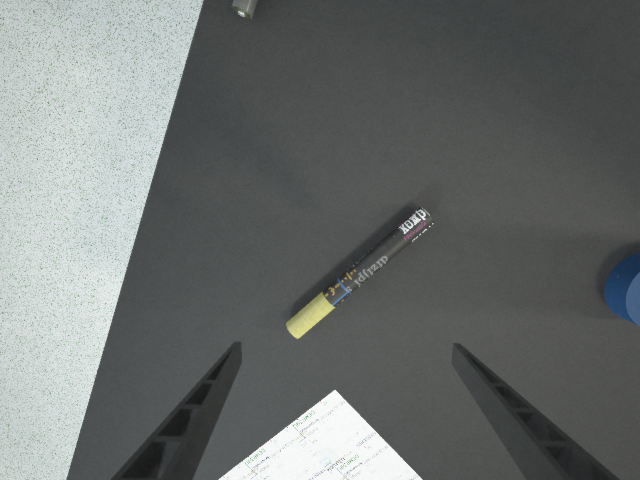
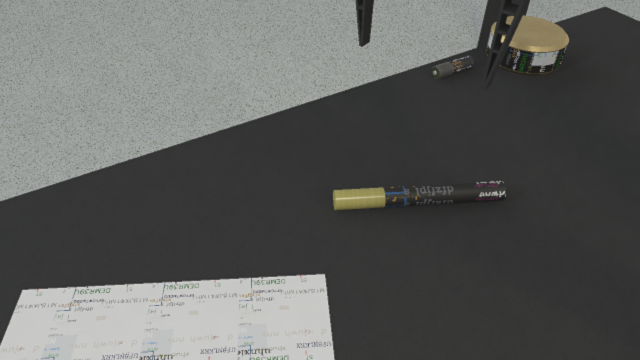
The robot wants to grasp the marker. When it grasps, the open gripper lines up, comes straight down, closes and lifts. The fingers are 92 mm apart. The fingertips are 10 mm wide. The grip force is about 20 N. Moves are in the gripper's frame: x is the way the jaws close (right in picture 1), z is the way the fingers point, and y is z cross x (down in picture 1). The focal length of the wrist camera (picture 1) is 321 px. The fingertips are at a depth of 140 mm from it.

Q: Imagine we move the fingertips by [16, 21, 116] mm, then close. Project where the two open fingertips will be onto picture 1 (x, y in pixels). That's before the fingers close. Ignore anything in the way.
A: [299, 298] and [413, 298]

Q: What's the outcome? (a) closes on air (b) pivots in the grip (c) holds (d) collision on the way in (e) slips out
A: c

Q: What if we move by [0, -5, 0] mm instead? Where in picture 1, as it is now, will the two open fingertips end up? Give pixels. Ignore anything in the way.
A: [241, 341] and [453, 343]

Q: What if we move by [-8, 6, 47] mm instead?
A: [248, 318] and [405, 319]

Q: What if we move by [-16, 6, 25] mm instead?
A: [223, 336] and [400, 337]

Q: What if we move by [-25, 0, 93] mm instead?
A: [239, 282] and [366, 283]

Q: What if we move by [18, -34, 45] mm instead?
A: [291, 253] and [457, 253]

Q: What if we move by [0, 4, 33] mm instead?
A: [257, 327] and [427, 328]
